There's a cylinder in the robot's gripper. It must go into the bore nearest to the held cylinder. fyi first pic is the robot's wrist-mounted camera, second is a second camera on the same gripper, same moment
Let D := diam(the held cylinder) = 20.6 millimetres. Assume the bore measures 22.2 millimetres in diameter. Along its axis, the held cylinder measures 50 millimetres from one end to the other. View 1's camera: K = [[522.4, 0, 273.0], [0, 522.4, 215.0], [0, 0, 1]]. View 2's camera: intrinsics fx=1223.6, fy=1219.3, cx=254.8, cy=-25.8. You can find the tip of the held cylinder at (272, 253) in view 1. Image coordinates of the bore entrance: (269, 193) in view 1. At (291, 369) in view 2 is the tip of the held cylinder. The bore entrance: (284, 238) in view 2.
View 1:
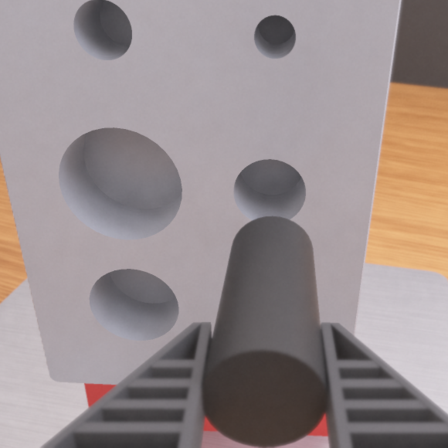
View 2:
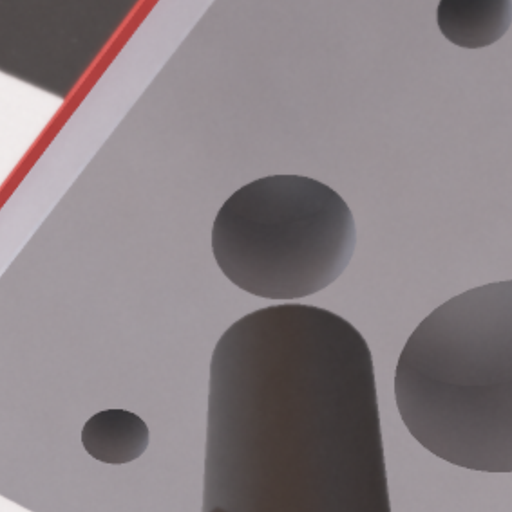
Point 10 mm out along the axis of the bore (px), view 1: (268, 207)
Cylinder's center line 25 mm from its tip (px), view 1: (268, 311)
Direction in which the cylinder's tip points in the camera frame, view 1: [0.02, -0.41, 0.91]
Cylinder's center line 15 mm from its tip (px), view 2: (294, 459)
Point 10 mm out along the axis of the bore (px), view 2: (287, 275)
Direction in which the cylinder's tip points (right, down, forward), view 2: [0.01, -0.39, 0.92]
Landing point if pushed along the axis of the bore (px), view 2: (278, 228)
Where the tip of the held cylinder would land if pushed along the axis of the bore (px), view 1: (275, 195)

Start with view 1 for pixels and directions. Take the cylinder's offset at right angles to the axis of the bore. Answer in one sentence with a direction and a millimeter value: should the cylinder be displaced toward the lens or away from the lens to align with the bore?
It should be displaced 0.8 mm toward the lens.

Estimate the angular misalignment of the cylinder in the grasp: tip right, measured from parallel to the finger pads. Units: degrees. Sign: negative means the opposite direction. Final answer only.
2

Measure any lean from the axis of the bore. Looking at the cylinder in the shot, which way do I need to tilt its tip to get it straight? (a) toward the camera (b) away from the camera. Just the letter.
a
